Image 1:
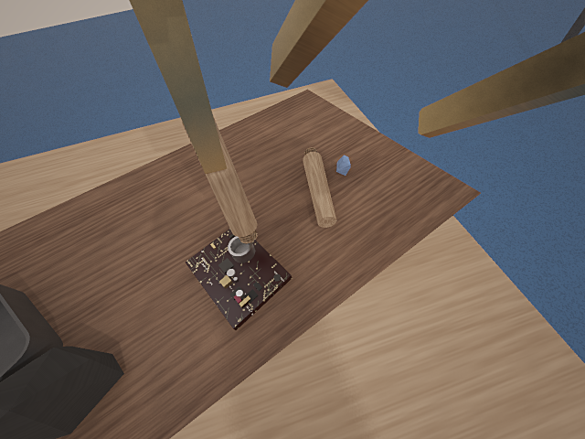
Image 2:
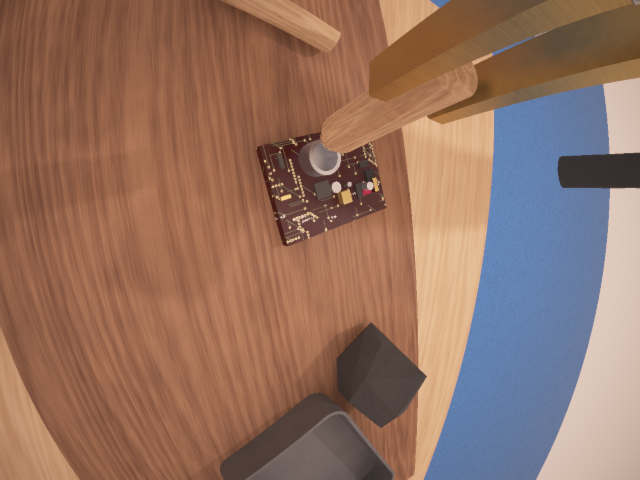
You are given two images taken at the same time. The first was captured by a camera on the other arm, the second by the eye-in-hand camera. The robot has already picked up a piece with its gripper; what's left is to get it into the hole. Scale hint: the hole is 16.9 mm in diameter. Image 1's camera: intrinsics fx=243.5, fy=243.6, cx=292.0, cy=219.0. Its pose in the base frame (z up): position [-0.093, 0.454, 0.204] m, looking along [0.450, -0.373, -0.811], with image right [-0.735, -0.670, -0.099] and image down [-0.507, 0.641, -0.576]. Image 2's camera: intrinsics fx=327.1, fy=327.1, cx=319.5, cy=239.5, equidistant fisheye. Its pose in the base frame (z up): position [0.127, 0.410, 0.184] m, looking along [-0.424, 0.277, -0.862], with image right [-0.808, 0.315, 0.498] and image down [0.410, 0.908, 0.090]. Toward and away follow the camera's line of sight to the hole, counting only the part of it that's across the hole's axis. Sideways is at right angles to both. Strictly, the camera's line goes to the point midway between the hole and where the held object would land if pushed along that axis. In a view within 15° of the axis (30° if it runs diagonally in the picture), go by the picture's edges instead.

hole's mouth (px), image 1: [239, 245]
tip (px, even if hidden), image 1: [248, 237]
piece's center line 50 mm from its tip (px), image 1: [228, 191]
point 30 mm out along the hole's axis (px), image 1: [229, 226]
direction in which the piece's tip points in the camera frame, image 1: [0.17, 0.72, 0.68]
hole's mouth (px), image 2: [325, 156]
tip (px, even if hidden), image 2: [333, 138]
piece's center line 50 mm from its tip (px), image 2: [373, 114]
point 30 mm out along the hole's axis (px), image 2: [356, 149]
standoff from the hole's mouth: 7 mm
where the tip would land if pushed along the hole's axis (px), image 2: [326, 140]
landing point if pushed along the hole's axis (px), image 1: [250, 241]

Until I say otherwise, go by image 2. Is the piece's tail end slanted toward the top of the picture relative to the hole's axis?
yes

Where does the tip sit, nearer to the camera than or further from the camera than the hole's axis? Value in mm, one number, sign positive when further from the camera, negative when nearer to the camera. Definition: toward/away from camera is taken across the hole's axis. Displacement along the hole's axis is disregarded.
4

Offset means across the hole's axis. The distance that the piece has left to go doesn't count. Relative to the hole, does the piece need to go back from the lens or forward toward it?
Forward toward the lens, 4 mm.

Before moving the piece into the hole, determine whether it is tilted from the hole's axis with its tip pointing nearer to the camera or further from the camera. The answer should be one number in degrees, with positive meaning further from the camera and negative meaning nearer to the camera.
10.6

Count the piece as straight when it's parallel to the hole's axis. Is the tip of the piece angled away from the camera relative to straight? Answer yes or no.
yes

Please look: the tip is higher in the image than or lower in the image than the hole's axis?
higher

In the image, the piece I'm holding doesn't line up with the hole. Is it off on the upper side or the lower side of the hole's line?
upper
